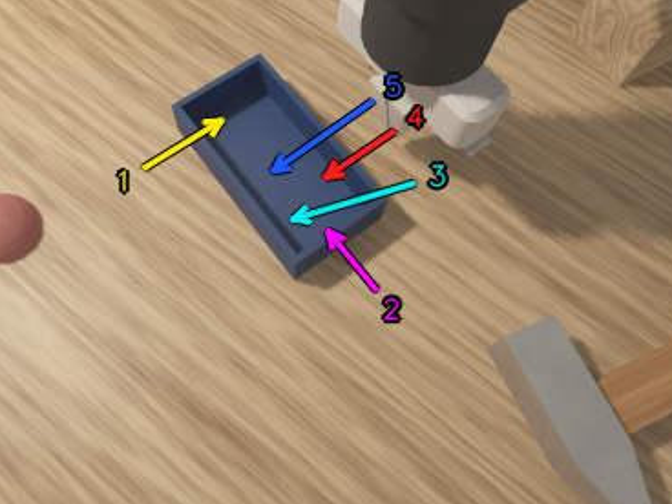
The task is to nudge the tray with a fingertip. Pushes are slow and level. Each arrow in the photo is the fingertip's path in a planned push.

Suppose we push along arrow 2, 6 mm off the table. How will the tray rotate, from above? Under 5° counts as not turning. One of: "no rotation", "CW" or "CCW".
no rotation
